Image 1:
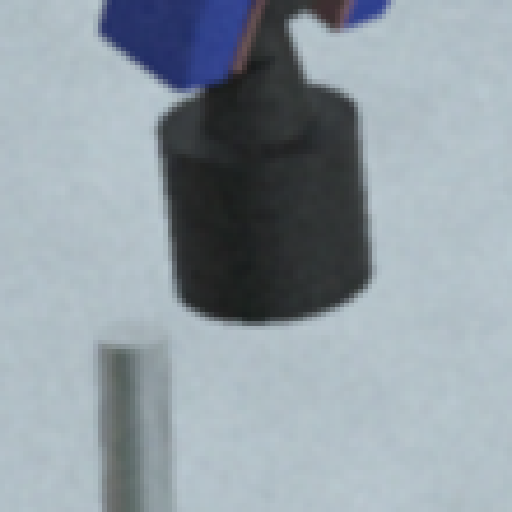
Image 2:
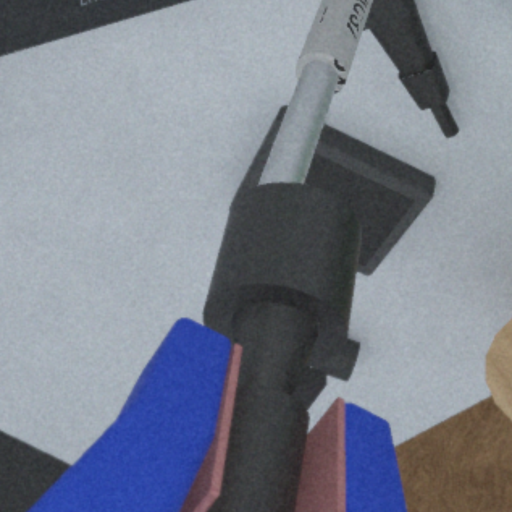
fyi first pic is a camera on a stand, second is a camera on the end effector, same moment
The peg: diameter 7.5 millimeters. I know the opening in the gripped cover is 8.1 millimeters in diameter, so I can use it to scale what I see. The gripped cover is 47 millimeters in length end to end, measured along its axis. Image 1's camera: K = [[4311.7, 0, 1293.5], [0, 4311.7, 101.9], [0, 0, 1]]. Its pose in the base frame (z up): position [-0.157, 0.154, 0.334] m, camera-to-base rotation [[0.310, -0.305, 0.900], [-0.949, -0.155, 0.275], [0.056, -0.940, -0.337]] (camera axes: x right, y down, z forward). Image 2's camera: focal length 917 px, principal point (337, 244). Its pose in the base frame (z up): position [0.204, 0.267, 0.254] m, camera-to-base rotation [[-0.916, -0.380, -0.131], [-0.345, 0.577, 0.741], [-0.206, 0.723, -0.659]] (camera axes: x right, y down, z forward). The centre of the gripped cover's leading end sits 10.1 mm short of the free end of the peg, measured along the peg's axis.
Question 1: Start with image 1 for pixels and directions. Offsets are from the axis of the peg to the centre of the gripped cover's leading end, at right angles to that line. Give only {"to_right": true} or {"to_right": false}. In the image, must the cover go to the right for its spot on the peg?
{"to_right": false}

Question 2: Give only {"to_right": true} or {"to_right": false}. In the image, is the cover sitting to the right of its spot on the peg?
{"to_right": true}

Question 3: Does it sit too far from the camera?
No.

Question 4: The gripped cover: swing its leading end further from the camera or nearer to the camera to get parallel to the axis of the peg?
nearer

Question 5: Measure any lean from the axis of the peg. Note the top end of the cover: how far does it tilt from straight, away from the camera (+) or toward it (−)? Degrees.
-4°

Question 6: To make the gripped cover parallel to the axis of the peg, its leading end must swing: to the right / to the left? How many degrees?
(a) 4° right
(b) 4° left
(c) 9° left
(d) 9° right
b
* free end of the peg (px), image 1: (132, 333)
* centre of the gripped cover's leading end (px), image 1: (274, 281)
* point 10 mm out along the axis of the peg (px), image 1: (128, 242)
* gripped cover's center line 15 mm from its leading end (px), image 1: (260, 145)
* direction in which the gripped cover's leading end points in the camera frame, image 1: [-0.01, 0.91, 0.42]
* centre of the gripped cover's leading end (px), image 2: (295, 227)
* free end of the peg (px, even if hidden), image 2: (259, 243)
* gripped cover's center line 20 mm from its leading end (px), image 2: (271, 342)
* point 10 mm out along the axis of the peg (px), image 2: (243, 288)
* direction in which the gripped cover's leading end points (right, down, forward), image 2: [0.13, -0.77, 0.63]
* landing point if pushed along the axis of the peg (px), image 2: (310, 179)
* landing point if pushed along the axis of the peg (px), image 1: (277, 374)
